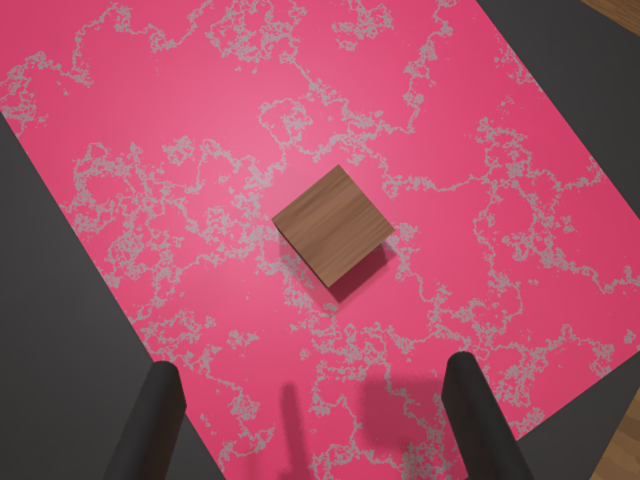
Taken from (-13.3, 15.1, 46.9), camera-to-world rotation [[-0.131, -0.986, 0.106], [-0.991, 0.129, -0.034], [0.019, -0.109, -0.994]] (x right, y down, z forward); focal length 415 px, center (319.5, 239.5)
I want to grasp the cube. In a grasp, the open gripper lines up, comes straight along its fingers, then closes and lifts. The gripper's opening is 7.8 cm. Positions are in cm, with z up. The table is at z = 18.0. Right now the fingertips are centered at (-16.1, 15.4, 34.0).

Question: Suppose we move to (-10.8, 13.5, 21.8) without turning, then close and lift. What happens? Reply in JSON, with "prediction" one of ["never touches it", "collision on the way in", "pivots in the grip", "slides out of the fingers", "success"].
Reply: {"prediction": "success"}

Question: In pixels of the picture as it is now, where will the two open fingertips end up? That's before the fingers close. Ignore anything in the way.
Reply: (269, 243) and (397, 240)
